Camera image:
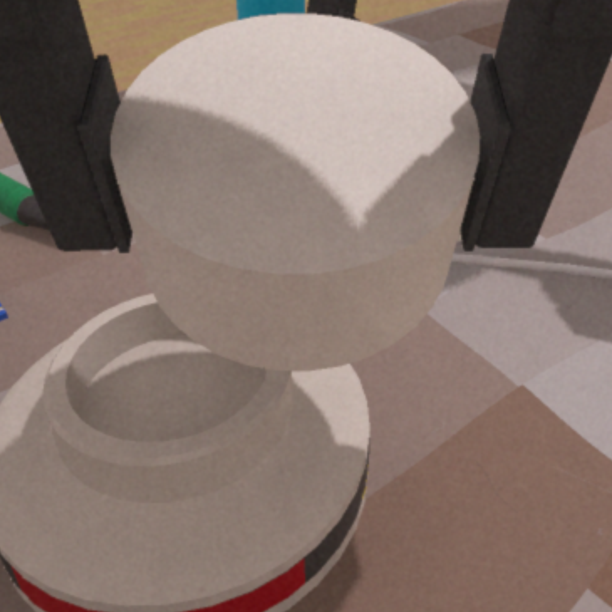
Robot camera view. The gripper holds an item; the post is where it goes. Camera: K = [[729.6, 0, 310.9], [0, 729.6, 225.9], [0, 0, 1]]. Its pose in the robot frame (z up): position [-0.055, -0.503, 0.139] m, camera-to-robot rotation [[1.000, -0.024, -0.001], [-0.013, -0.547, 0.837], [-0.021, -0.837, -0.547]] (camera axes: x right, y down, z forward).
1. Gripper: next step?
Swing the item's tail end 18 degrees to the far side, pivoting on its bottom. Move the item 27 mm left and 7 mm to the far side. Then slide it straight on.
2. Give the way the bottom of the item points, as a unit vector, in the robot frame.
[-0.02, 0.32, -0.95]
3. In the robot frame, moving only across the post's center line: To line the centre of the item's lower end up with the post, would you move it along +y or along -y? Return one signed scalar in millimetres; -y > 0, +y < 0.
-2
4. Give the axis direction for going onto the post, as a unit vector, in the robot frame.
[0.00, 0.00, -1.00]
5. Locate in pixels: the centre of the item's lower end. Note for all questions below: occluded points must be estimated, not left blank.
(297,233)
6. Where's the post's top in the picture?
(169,362)
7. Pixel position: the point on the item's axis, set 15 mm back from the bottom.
(296,177)
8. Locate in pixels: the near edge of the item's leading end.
(324,369)
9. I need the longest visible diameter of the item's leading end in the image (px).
308
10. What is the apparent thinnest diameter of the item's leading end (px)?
244
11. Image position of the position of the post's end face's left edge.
(48,377)
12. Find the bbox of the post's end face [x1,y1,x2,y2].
[47, 290, 285, 457]
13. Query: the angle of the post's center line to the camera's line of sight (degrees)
48
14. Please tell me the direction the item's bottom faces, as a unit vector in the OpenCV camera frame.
[-0.01, 0.62, 0.78]
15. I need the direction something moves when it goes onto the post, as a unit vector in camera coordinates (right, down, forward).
[0.02, 0.84, 0.55]
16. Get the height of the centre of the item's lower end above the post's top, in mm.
33
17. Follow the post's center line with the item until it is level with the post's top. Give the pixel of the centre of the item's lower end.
(302,367)
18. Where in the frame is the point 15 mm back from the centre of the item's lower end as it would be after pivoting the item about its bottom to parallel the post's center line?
(294,159)
